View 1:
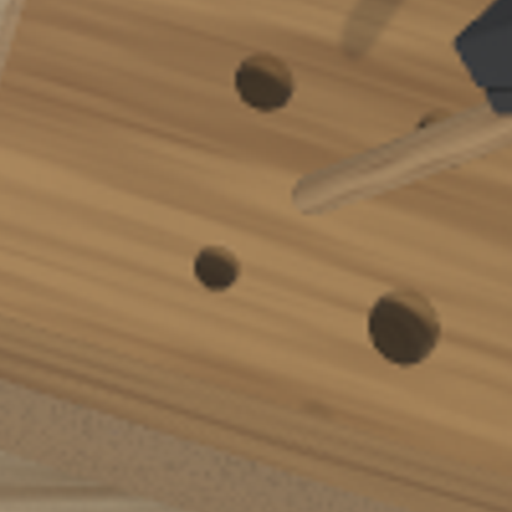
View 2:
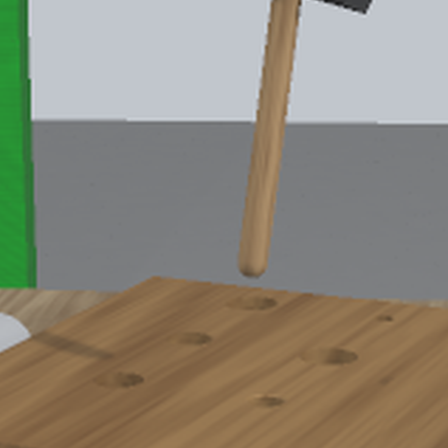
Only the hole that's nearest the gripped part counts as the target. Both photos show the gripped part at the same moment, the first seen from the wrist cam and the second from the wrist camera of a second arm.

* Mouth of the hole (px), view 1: (217, 267)
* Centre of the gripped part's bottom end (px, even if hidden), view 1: (300, 199)
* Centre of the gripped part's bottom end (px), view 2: (250, 277)
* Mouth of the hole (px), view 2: (265, 400)
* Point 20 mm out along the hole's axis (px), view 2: (264, 265)
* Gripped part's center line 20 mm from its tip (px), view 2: (268, 142)
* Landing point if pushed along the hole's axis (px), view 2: (251, 387)
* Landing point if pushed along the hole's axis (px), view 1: (264, 244)
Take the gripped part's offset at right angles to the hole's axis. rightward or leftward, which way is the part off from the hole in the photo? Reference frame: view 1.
rightward
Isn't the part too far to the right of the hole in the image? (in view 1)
Yes
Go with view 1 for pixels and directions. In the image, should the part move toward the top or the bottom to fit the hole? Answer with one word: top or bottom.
bottom
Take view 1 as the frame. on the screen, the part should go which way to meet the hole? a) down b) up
a
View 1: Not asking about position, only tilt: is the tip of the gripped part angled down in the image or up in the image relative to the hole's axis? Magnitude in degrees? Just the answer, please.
7° up
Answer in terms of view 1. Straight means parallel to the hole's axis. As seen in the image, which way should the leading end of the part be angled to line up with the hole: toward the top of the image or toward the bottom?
bottom
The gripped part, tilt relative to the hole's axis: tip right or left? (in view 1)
Left
